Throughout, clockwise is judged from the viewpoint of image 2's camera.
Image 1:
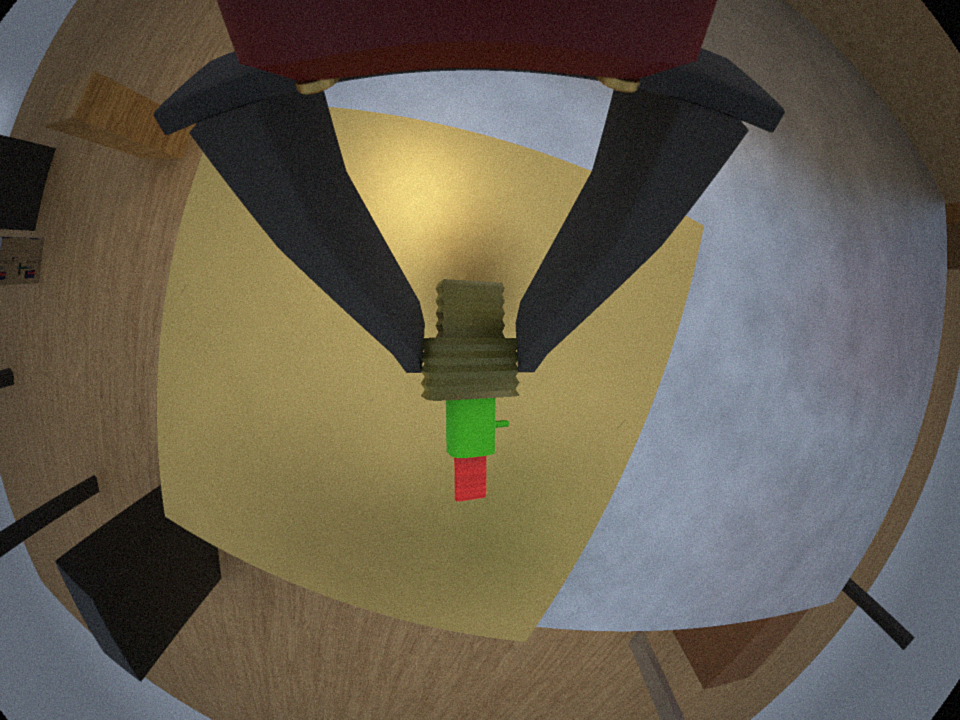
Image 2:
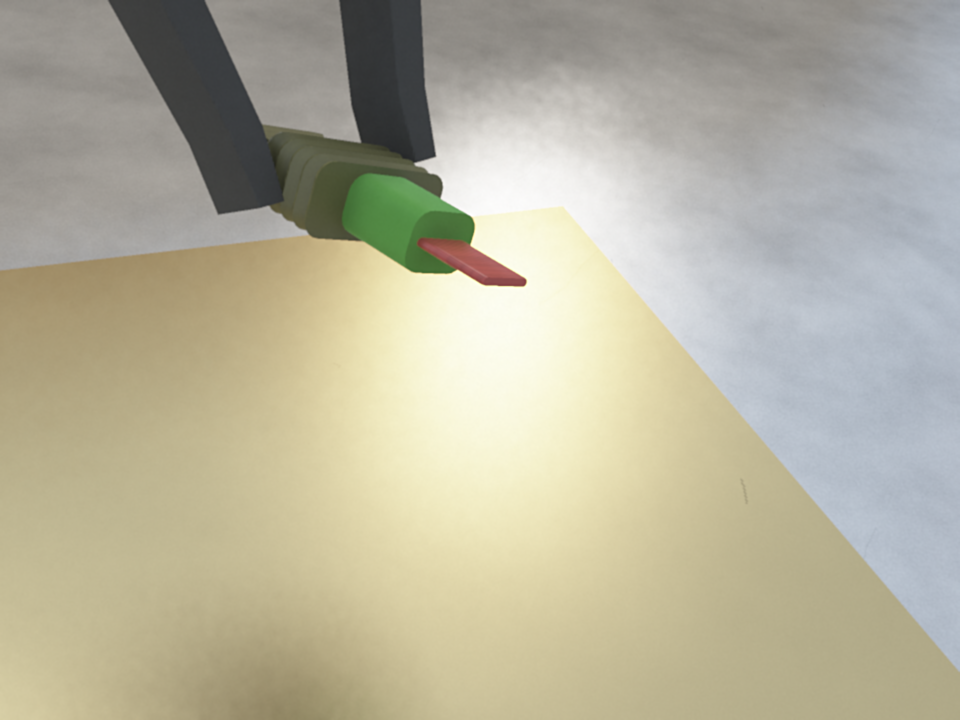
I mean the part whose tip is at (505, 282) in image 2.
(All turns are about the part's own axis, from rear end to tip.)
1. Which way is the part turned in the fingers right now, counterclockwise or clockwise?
Clockwise
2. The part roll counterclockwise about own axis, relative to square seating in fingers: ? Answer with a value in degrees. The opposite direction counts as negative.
-20
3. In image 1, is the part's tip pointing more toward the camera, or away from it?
Away
